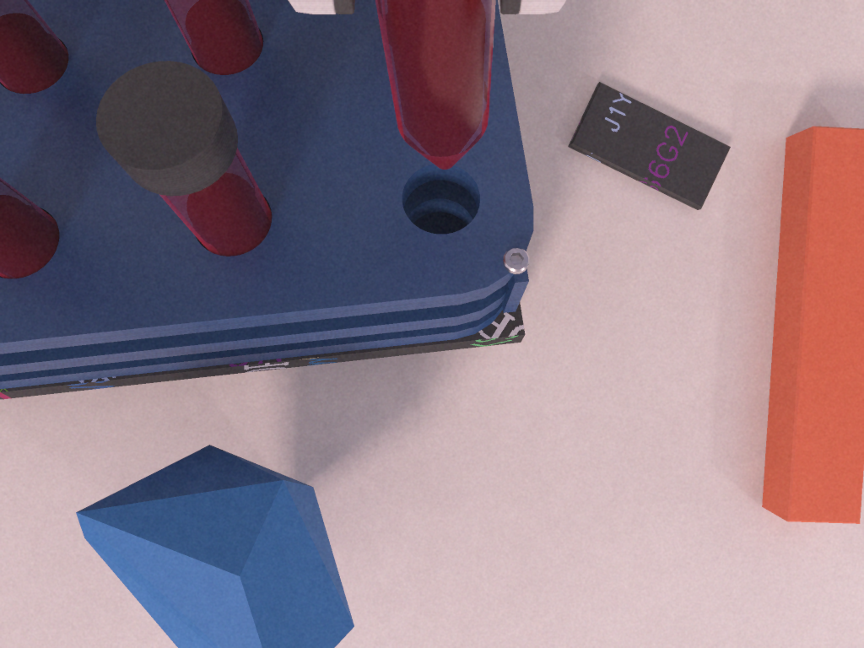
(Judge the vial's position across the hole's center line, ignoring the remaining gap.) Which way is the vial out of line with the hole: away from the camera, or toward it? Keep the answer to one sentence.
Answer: It is out of line away from the camera.
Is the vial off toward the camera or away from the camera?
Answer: away from the camera
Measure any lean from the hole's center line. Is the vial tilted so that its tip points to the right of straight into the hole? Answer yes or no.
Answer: yes
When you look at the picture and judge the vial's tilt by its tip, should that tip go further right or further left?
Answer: The tip should go further left.
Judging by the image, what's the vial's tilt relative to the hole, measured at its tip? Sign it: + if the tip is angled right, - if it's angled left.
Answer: 3°
